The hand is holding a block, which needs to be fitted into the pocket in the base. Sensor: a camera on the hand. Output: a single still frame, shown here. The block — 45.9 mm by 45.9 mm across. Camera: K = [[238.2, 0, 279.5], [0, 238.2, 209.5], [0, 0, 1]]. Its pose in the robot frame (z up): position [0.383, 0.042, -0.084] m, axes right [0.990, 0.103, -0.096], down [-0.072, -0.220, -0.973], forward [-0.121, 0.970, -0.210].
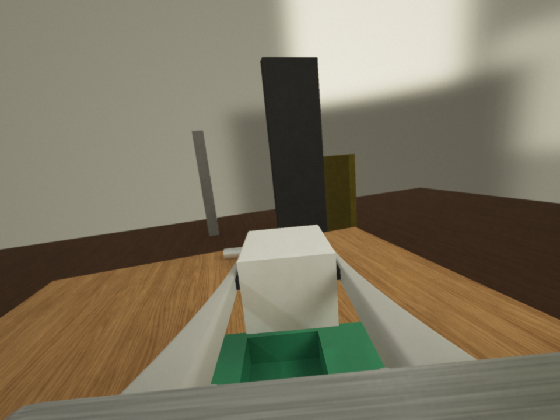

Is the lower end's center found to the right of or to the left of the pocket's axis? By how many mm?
right, 7.5 mm
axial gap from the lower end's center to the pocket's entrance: 34.2 mm
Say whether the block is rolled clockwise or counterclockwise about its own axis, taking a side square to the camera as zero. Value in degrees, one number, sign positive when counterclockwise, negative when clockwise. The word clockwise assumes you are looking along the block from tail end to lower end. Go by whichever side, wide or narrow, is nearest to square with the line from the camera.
0
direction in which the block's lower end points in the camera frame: [0.09, 0.97, 0.21]
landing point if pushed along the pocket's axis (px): x=294, y=353
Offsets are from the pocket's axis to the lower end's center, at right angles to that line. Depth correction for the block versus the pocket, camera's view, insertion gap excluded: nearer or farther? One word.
nearer
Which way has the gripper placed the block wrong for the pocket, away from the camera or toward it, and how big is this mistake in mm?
Away from the camera, 7.3 mm.
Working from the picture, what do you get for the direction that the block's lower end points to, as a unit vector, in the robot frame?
[-0.01, 0.00, -1.00]
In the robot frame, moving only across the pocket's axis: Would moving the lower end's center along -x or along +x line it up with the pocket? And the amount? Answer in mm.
-x, 6.3 mm
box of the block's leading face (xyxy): [248, 281, 336, 334]
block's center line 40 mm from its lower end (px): x=284, y=239
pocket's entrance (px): x=283, y=364
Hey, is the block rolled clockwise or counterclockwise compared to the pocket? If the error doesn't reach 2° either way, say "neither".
neither
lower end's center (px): x=290, y=304
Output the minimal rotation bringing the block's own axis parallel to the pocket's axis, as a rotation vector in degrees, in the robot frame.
[0, 0, 0]
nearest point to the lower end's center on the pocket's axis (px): x=277, y=313
